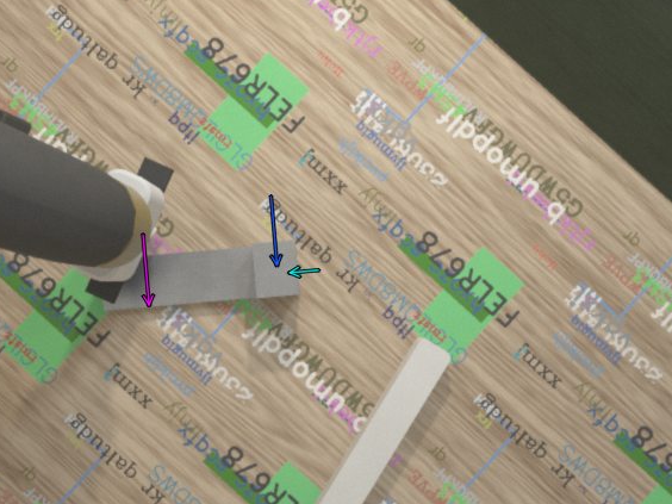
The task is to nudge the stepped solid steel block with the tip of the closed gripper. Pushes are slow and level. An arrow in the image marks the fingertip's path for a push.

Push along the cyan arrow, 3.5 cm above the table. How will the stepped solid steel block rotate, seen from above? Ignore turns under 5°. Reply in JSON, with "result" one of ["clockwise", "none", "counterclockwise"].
{"result": "none"}
